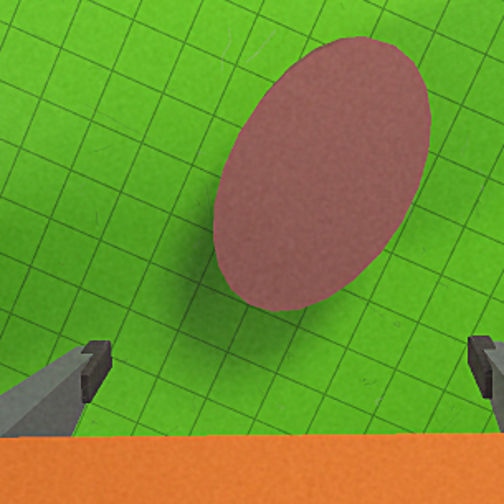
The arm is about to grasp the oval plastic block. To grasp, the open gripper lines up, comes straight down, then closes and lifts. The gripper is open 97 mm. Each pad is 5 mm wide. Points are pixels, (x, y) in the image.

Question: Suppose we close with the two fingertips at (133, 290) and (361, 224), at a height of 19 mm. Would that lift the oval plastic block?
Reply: No
